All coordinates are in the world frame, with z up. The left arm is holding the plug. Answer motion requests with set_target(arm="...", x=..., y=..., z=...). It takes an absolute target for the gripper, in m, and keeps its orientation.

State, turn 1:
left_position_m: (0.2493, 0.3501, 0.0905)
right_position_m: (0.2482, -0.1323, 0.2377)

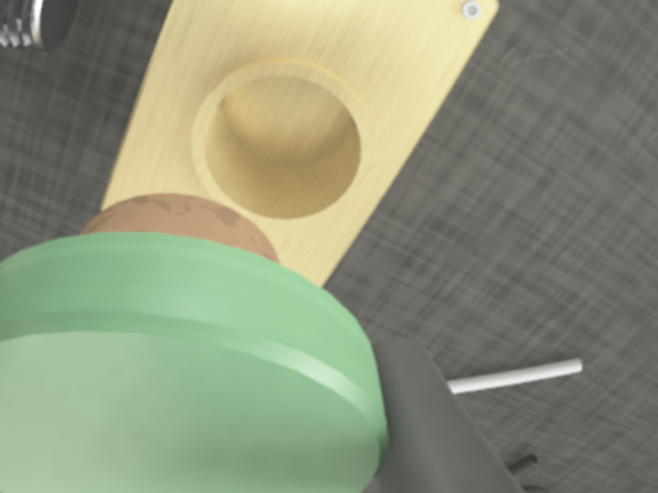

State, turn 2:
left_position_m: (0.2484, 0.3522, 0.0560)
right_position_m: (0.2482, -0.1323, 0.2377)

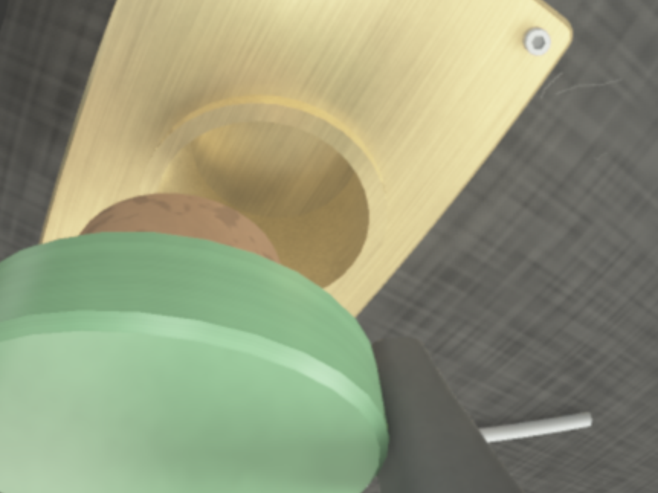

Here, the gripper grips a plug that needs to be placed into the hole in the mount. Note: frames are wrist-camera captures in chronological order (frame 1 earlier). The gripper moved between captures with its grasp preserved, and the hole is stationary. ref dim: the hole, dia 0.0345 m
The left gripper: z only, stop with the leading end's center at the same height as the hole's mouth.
set_target(arm="left", x=0.2484, y=0.3522, z=0.0382)
